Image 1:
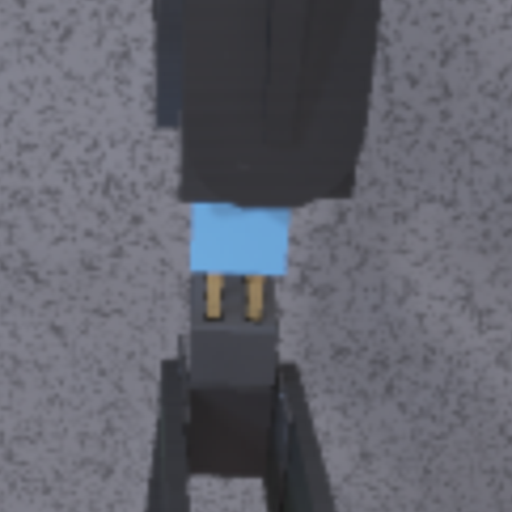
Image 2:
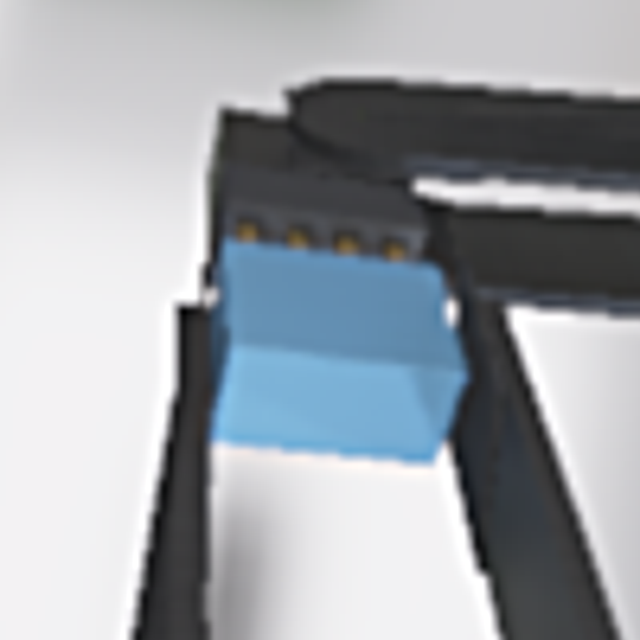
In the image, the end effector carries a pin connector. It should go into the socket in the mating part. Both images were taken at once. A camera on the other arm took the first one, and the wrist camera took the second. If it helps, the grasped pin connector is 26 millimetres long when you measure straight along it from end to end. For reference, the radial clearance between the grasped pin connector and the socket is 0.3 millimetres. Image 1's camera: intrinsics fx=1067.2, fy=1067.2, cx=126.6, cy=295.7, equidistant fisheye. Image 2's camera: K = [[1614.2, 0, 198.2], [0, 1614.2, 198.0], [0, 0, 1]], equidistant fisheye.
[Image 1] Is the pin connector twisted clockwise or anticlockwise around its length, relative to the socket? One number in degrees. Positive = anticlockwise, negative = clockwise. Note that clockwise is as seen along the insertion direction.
0
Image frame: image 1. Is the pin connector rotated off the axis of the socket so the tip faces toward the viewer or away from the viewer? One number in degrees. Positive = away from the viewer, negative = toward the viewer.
0
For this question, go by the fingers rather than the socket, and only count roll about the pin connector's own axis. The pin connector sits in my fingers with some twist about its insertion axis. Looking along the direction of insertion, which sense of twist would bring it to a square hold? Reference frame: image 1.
Counterclockwise
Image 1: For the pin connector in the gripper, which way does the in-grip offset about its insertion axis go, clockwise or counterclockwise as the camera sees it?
clockwise
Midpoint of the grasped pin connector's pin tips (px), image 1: (232, 284)
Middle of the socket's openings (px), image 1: (233, 286)
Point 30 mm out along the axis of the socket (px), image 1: (246, 64)
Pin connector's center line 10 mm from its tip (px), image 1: (236, 215)
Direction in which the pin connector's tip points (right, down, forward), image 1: [-0.01, 0.87, 0.49]
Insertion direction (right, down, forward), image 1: [-0.01, 0.87, 0.49]
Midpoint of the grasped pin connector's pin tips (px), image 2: (315, 263)
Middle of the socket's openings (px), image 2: (316, 261)
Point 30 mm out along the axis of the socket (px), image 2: (342, 437)
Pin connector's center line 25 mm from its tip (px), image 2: (336, 406)
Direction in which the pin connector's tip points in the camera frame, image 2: [-0.01, -0.48, 0.88]
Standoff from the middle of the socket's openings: 0.2 mm
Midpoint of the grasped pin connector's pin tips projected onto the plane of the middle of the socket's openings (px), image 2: (315, 262)
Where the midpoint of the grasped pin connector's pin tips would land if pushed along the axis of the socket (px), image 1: (232, 285)
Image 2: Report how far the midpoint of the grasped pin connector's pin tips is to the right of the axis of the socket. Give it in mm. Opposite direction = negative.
-0.1
